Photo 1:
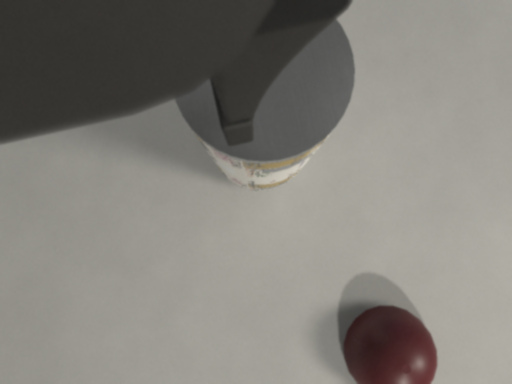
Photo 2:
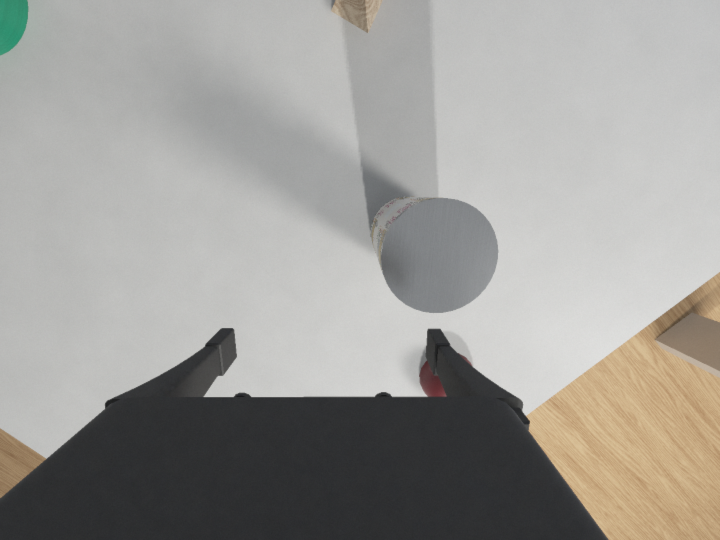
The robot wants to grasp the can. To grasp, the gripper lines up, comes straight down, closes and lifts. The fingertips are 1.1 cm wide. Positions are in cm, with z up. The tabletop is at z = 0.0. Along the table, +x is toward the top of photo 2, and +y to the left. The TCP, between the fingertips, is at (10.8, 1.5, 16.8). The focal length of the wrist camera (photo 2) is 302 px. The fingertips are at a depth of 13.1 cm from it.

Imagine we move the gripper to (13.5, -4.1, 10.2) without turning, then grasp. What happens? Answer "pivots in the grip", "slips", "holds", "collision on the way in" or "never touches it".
holds

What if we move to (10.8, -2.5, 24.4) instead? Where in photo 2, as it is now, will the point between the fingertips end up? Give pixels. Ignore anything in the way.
(511, 527)

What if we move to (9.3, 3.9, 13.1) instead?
(294, 336)
